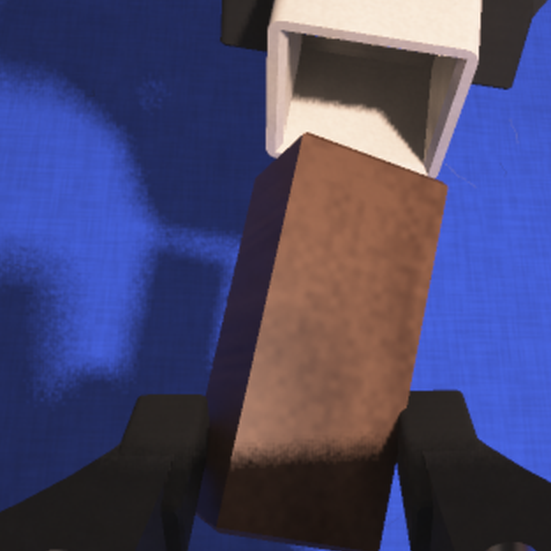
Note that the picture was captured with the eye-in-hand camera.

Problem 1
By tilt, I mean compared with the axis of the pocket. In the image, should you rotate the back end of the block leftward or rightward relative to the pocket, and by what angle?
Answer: Rightward, 4°
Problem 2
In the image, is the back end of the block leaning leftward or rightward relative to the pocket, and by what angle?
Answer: Leftward, 4°
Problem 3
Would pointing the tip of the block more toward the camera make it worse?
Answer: Yes
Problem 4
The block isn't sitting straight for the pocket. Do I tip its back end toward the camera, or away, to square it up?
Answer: Toward
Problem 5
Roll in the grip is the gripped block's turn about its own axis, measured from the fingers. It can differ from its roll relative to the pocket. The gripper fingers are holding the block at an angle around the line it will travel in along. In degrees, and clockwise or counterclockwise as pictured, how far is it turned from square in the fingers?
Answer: 22 degrees, clockwise
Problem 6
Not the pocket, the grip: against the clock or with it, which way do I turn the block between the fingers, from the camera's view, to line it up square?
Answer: against
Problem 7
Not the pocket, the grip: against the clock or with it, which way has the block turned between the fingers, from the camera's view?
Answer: with
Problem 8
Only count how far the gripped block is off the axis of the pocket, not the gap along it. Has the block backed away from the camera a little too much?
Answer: Yes
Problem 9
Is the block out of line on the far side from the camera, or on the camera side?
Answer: On the far side from the camera, 6 mm.
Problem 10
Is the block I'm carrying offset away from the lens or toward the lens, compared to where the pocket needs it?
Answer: It's offset away from the lens.
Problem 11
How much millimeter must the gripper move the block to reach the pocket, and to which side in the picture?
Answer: 1 mm to the right
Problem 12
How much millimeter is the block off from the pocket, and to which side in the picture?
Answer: 1 mm to the left
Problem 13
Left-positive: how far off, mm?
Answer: 1 mm
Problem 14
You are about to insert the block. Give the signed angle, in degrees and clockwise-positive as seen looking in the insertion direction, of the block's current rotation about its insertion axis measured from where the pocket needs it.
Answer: +20°
